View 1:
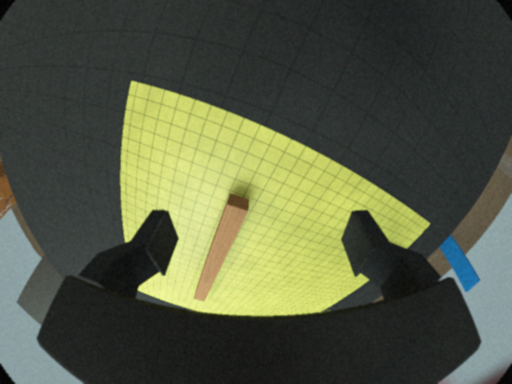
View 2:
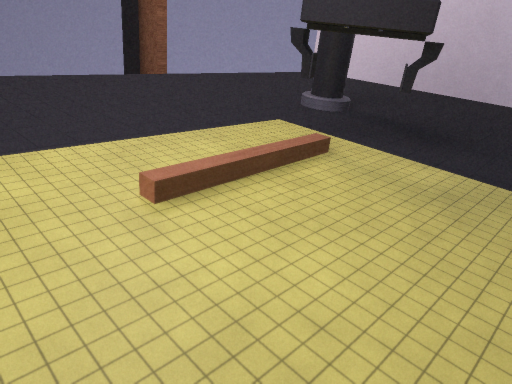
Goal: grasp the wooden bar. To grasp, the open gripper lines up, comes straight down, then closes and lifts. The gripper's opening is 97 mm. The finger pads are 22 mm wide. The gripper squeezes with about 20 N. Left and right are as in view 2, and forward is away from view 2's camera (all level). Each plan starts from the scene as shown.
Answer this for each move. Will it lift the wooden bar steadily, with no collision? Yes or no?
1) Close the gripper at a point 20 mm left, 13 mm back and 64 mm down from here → No
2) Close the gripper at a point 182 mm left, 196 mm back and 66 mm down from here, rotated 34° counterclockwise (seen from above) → No
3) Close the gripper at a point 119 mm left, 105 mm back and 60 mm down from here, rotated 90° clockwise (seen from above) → No
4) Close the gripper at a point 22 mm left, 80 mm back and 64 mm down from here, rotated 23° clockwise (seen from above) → No
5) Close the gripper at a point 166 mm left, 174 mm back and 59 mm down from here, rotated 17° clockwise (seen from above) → Yes
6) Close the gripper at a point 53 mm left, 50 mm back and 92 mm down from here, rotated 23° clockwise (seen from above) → No
